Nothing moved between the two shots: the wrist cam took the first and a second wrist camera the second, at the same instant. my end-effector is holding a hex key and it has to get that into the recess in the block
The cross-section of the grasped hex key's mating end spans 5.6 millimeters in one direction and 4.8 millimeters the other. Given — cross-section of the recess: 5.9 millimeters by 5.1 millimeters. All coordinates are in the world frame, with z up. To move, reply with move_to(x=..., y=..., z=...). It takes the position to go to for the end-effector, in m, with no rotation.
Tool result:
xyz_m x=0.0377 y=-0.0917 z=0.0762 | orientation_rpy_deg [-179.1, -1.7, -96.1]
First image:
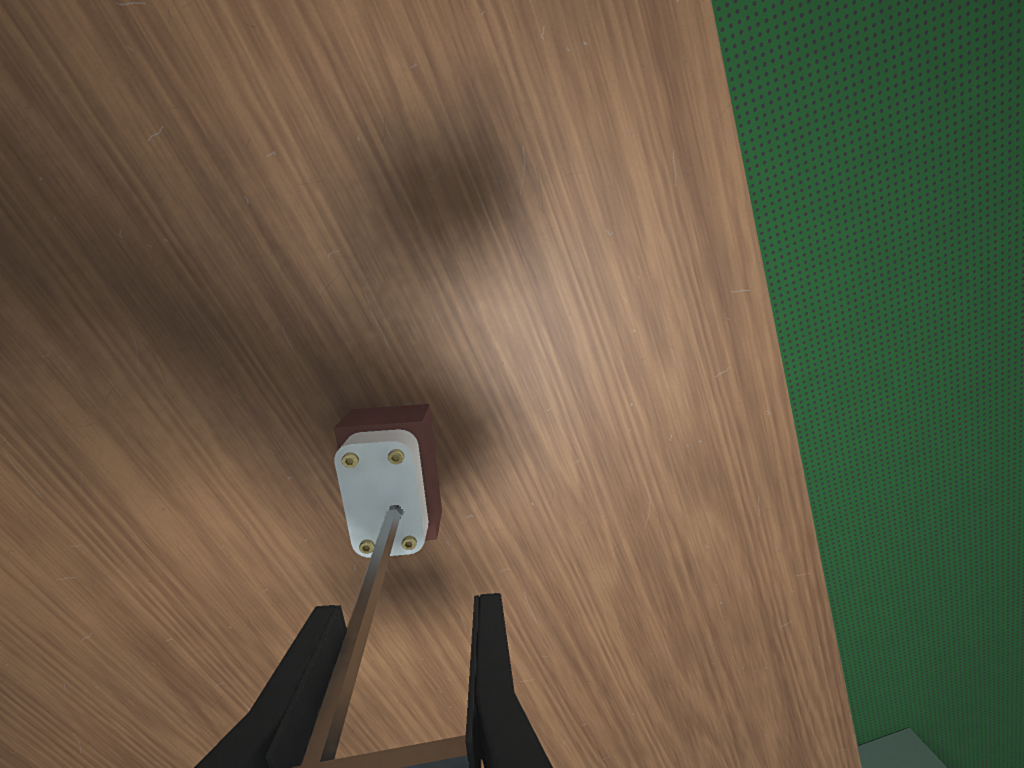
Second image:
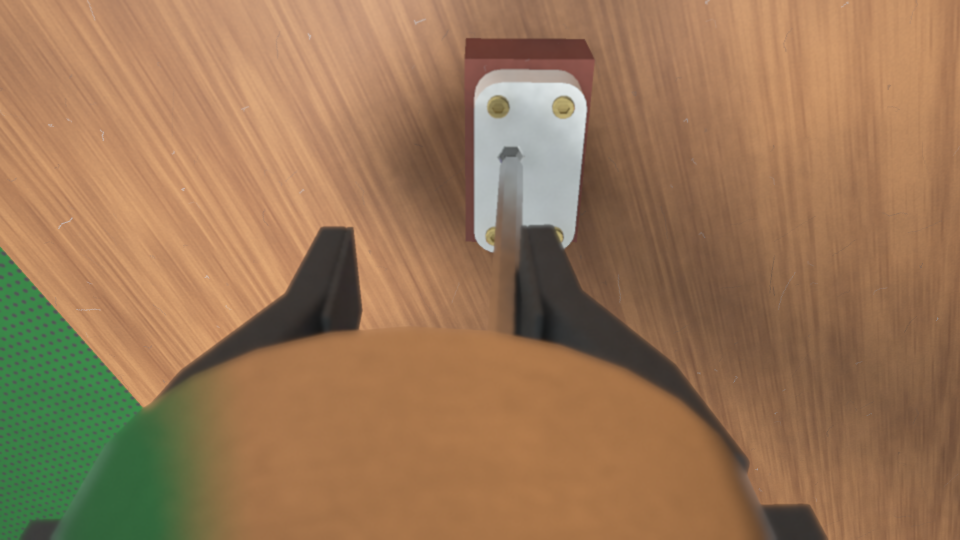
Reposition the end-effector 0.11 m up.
move_to(x=0.0377, y=-0.0917, z=0.1862)
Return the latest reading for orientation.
[-179.1, -1.7, -96.1]
